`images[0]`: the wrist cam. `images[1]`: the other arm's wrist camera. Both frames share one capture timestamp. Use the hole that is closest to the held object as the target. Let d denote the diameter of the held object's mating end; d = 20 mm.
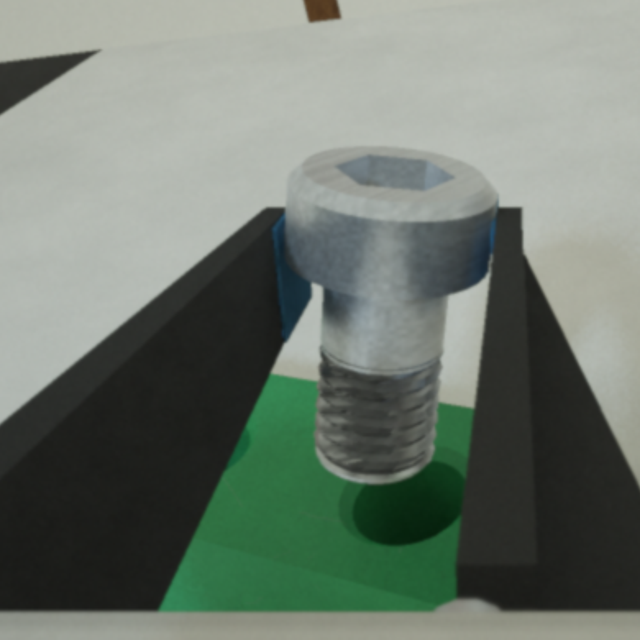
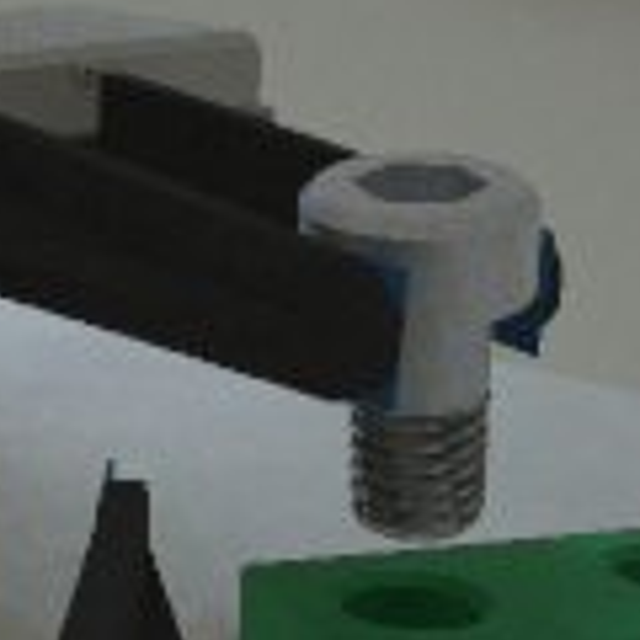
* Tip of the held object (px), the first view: (374, 450)
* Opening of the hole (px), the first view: (408, 492)
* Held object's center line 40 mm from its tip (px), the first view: (391, 226)
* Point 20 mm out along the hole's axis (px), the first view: (384, 402)
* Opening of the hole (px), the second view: (412, 597)
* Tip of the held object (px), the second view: (416, 507)
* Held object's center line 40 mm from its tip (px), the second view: (420, 245)
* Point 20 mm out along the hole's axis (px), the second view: (423, 463)
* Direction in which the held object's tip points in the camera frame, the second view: [0.07, 0.83, 0.55]
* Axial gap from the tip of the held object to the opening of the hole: 12.5 mm
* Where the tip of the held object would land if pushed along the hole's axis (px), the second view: (410, 588)
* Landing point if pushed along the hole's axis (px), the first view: (389, 505)
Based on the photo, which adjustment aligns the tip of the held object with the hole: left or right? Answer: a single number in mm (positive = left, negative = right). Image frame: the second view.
-0.5
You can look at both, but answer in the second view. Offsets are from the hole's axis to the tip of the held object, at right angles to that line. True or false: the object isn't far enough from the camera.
False
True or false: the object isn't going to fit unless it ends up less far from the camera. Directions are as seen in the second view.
True
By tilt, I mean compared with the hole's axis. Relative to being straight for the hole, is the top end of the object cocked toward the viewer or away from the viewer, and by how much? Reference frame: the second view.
Toward the viewer, 16°
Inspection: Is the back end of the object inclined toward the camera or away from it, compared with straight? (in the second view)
The back end is inclined 16° toward the camera.
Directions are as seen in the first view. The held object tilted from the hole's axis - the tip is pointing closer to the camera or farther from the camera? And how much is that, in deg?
Closer, 3°
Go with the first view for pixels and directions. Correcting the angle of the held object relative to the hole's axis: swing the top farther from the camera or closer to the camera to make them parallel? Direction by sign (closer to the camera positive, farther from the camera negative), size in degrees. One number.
3
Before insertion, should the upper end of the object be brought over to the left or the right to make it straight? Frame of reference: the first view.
left
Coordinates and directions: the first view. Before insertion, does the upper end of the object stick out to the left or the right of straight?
right
